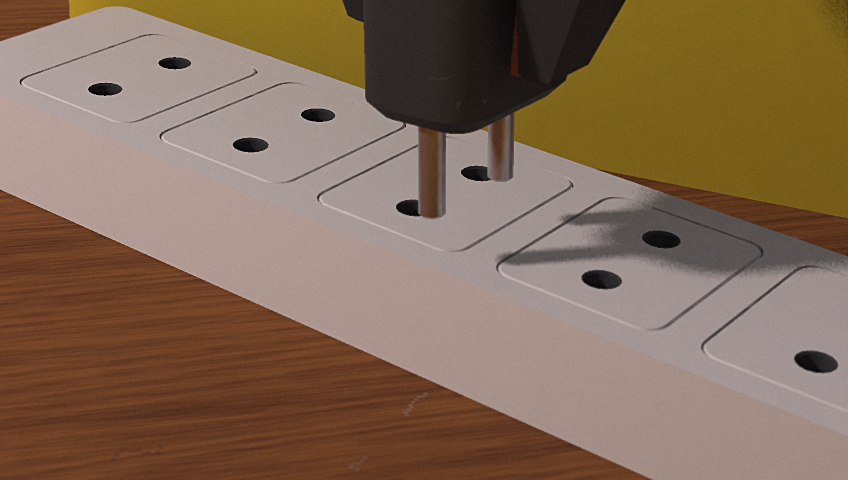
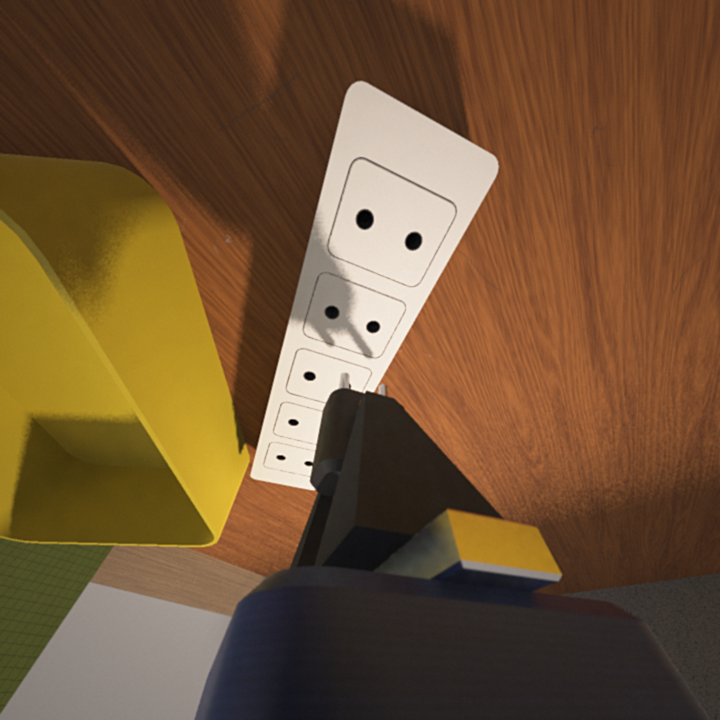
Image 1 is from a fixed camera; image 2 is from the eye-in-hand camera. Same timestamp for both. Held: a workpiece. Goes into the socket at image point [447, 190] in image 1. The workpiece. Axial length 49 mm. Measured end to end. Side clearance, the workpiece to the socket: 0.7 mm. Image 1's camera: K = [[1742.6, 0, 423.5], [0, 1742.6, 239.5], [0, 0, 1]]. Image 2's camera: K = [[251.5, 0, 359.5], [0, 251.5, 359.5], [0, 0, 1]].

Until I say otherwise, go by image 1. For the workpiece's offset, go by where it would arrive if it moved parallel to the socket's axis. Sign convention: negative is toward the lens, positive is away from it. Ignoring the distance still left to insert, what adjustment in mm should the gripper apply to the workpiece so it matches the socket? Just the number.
20
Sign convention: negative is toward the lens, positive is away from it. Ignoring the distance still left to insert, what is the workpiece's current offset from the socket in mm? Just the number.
-20
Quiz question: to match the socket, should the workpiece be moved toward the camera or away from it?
Away from it
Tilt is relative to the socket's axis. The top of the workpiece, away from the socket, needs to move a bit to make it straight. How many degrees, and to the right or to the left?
4° to the right
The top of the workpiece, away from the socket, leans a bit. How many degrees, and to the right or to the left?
4° to the left
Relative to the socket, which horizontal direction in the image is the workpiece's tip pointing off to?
Right
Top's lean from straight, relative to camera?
3° away from the camera.
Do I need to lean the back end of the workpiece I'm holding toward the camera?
Yes.
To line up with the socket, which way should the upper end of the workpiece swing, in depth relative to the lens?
Toward the lens
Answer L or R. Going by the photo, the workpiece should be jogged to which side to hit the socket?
L
